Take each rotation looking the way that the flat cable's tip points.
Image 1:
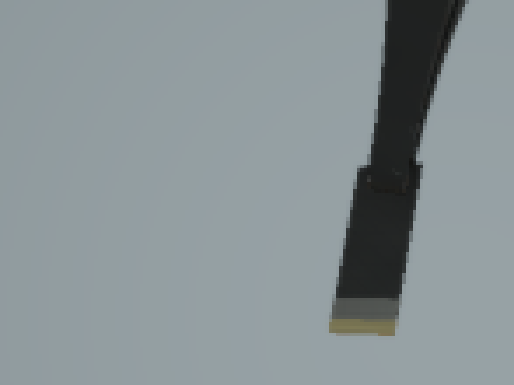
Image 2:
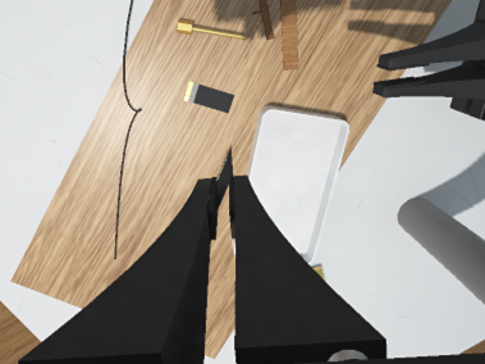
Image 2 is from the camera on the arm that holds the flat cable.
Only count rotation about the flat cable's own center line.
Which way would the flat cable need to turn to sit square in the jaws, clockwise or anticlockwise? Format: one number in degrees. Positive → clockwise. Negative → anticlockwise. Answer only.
-27.3
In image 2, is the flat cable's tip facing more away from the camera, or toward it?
Away
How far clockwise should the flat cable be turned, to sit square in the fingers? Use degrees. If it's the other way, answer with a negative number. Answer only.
-27.3
